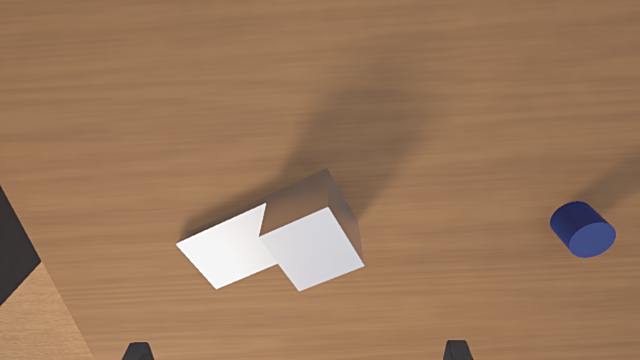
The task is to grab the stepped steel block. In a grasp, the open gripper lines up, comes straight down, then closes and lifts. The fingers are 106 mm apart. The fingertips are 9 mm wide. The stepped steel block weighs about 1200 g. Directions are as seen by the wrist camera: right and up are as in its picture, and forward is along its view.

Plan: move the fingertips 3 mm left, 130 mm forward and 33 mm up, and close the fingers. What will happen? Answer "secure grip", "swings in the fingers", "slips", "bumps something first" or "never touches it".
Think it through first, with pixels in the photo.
Open fingertips: [228, 223] and [381, 221]
Their height above the table: 16 mm
Way in: clear.
The fingers overlap it by 32 mm from their tips.
Width at the pads: 58 mm
Once gripped, the pads press on it about 25° from head-on.
Weight: about 1200 g
Center of mass: [293, 232], 19 mm horizontally from the middle of where it's gripped
That's more twist than the pads can resist.
Answer: swings in the fingers

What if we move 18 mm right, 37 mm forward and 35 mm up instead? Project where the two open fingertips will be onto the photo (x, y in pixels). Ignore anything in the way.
[226, 240] and [458, 238]

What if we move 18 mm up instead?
[152, 303] and [444, 300]
